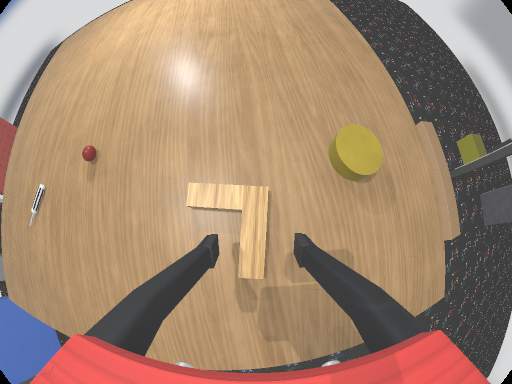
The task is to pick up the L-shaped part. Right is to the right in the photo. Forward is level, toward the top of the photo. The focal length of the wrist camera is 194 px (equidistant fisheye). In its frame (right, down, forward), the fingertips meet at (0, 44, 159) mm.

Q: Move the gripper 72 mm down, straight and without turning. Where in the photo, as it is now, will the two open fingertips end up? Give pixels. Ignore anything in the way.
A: (229, 240) and (282, 240)

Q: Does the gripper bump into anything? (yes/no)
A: yes

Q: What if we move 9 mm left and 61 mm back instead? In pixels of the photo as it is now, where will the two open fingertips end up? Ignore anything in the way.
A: (209, 309) and (282, 310)

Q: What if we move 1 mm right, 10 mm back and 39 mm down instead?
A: (227, 251) and (288, 250)
